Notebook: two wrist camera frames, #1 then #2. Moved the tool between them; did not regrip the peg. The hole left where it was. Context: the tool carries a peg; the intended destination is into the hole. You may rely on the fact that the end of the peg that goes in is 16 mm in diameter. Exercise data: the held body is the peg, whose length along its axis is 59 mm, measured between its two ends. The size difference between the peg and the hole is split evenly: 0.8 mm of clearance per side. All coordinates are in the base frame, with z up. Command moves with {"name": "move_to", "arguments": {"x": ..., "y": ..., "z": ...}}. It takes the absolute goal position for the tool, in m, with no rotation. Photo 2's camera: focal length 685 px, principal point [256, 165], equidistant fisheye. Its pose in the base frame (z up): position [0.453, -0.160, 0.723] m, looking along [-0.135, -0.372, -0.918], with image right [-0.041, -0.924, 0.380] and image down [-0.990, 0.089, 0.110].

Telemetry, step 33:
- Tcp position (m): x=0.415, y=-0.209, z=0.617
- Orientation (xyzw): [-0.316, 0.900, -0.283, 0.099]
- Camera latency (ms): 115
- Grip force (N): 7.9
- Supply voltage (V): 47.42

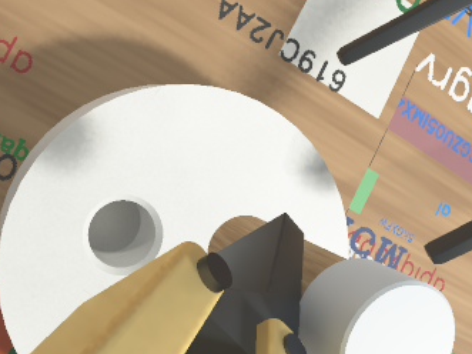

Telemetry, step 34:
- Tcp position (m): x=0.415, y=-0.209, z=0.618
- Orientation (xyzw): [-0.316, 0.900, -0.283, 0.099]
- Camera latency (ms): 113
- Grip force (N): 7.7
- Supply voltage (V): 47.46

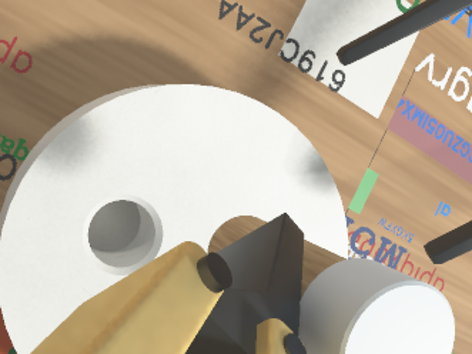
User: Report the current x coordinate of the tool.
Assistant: 0.415
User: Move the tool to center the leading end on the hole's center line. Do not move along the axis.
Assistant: {"name": "move_to", "arguments": {"x": 0.413, "y": -0.190, "z": 0.618}}
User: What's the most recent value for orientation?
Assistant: [-0.316, 0.900, -0.283, 0.099]
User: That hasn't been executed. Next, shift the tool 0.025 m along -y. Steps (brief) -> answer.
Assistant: Now at x=0.415, y=-0.209, z=0.618
Move by x=0.000, y=-0.025, z=0.000
x: 0.415 + 0.000 = 0.415
y: -0.209 - 0.025 = -0.234
z: 0.618 + 0.000 = 0.618
So: {"name": "move_to", "arguments": {"x": 0.415, "y": -0.234, "z": 0.618}}
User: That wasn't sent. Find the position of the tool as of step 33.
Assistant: x=0.415, y=-0.209, z=0.617
